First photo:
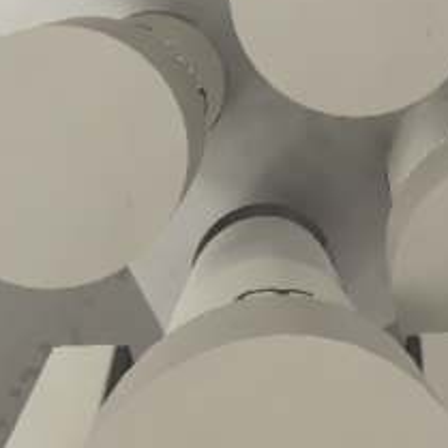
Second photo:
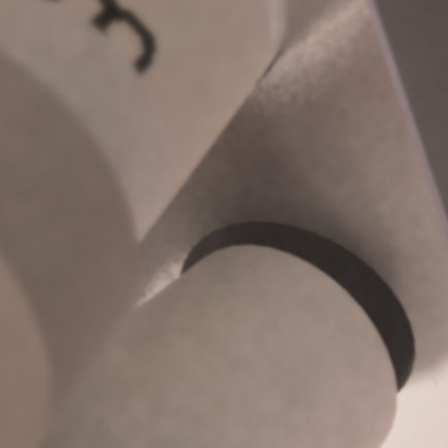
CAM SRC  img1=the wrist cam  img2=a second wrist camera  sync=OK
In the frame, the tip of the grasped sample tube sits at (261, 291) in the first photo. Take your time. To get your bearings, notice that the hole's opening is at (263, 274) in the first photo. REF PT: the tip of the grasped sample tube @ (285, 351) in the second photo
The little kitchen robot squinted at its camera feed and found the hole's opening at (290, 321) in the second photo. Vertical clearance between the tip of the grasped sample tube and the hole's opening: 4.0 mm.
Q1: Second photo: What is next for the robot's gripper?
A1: Tilt the grasped sample tube's rear end 13 degrees right and 4 degrees away from the camera, pivoting on its tip. Move the grasped sample tube 1 mm left. Then guide it straight in.
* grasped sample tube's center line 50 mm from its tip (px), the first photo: (265, 413)
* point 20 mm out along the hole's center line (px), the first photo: (248, 339)
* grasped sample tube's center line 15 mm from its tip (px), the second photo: (192, 438)
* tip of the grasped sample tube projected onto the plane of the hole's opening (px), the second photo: (299, 324)
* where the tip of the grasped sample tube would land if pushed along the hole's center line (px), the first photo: (264, 280)
